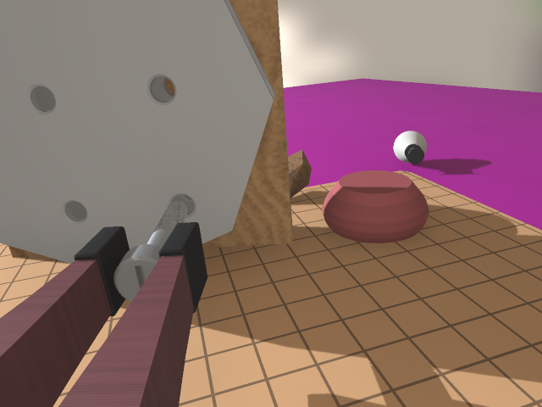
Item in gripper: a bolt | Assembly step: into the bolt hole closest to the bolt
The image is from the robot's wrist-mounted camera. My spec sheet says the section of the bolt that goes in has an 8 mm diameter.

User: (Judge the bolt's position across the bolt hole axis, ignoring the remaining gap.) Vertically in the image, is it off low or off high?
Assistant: High
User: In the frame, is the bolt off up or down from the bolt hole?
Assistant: up
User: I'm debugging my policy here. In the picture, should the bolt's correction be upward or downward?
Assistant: Downward
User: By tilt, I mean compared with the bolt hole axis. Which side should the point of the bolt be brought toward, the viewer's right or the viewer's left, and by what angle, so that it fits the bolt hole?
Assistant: The viewer's right, 5°
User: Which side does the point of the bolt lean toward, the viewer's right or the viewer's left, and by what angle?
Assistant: The viewer's left, 5°
